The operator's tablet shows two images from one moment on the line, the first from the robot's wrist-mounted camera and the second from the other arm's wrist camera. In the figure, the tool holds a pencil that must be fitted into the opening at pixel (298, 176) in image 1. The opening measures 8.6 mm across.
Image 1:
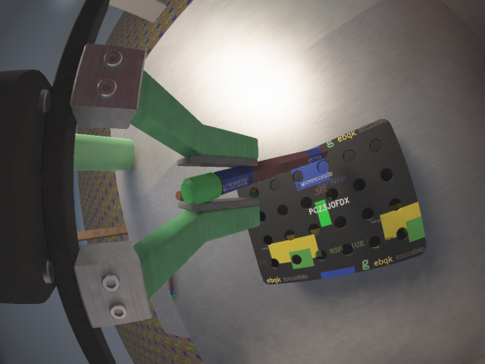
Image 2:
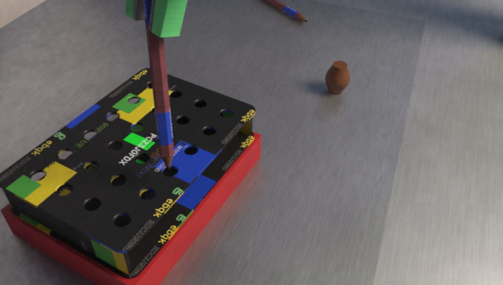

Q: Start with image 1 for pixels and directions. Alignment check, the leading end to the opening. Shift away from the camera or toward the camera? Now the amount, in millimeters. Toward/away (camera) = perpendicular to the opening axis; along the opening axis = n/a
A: Away, 21.3 mm
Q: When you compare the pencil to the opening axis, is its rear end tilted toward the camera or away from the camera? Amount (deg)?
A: Away, 6°
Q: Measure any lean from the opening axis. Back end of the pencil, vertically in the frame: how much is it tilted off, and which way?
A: 14°, down
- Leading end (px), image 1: (327, 151)
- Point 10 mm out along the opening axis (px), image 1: (293, 176)
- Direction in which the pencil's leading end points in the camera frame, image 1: [0.68, -0.22, 0.70]
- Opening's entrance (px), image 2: (190, 149)
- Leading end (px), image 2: (168, 170)
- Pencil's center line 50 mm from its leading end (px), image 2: (160, 86)
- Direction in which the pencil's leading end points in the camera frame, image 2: [0.00, 0.89, 0.46]
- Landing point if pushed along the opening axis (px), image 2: (170, 184)
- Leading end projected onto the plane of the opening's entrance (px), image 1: (330, 153)
